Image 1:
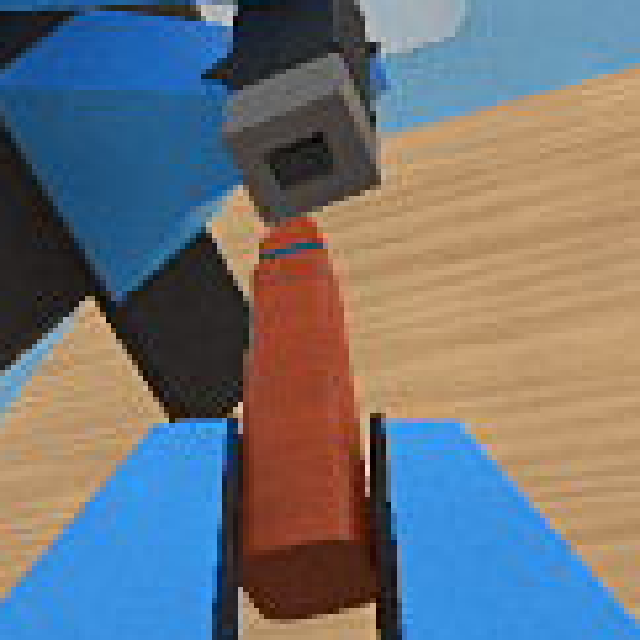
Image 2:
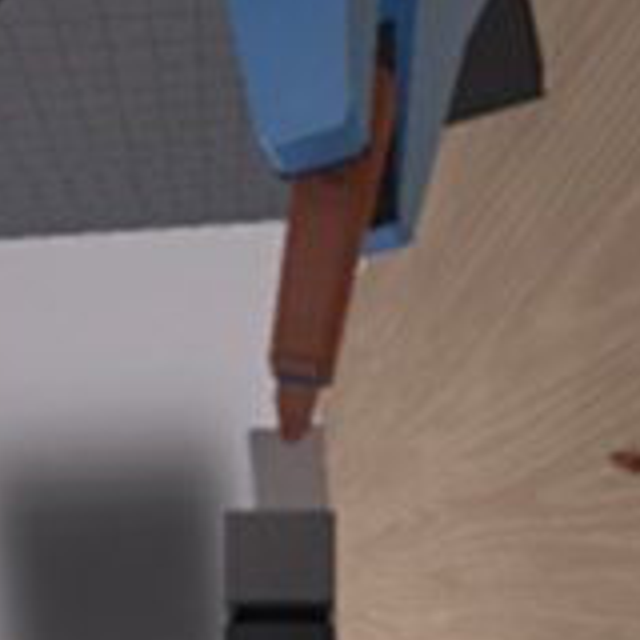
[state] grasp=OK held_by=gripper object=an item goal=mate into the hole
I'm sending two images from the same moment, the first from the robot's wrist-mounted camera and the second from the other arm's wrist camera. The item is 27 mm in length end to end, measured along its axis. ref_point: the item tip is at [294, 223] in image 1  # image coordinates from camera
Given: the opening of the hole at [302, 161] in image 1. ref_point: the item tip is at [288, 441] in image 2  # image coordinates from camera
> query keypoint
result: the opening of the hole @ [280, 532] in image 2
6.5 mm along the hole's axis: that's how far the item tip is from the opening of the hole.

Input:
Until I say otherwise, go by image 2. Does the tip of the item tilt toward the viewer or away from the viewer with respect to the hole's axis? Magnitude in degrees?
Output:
3 degrees away
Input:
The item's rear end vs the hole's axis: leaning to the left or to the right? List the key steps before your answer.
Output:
Tip at [288, 441]
20 mm back along its center line: [335, 182]
If it were straight, that would be at [287, 186]
The difference has a component of 46.9 px to the right
At about 13.49 px/mm, that's 46.9 / 13.49 = 3.5 mm
Its rear end leans asin(3.5 / 20) = 10° that way, so its tip points to the left
Answer: right
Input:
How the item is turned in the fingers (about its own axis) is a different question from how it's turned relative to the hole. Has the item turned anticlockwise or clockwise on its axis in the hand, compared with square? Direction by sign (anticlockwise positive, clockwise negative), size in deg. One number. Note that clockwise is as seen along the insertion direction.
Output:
18
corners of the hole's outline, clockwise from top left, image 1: [264, 154], [322, 131], [340, 169], [282, 191]
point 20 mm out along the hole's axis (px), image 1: [303, 337]
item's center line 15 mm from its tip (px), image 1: [301, 402]
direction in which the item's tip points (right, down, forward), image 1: [-0.04, -0.72, 0.69]
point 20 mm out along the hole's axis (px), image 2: [280, 274]
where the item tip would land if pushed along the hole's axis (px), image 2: [288, 528]
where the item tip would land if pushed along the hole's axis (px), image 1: [294, 173]
